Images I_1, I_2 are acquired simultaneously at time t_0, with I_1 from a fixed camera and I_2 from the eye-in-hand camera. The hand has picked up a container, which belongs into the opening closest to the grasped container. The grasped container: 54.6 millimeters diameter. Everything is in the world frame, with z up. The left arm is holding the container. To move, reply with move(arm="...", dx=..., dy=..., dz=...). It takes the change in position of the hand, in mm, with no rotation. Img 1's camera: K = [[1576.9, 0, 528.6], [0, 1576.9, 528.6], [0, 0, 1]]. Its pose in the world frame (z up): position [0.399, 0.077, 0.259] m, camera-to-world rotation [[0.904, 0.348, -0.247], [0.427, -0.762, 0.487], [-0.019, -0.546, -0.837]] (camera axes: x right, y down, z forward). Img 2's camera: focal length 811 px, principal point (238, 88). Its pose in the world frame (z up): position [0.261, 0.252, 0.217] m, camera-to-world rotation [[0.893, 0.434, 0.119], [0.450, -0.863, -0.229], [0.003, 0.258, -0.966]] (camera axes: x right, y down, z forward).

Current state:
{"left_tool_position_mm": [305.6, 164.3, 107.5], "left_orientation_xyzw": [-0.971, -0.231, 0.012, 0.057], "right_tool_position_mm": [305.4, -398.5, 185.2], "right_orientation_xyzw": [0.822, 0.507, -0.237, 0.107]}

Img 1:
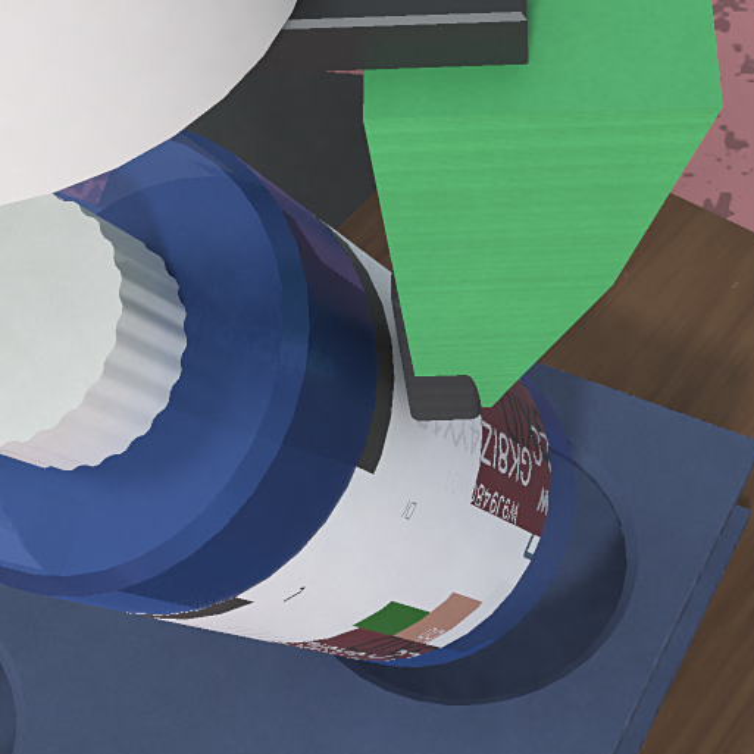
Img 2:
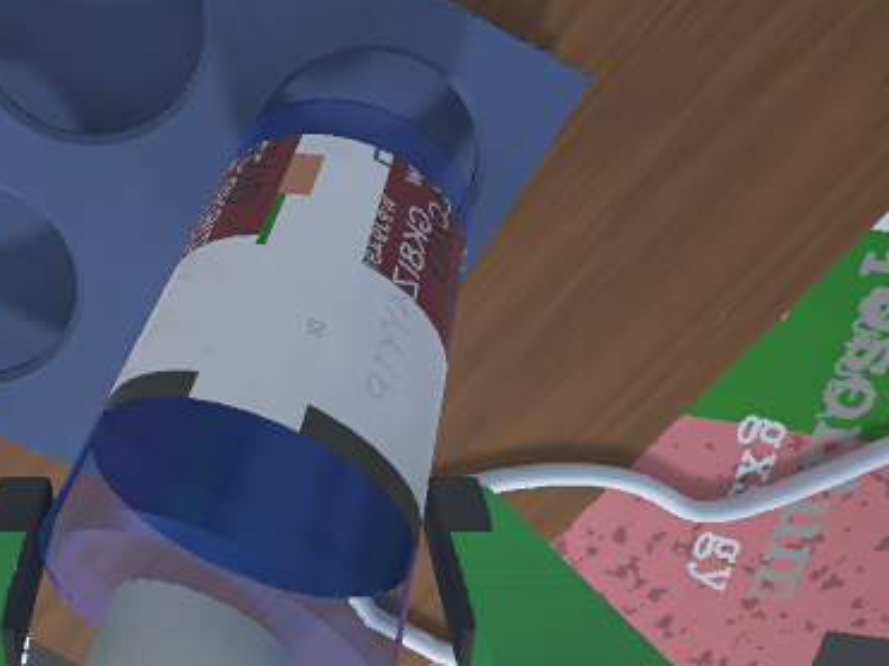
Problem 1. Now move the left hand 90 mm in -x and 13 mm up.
move(arm="left", dx=-90.0, dy=0.0, dz=13.0)
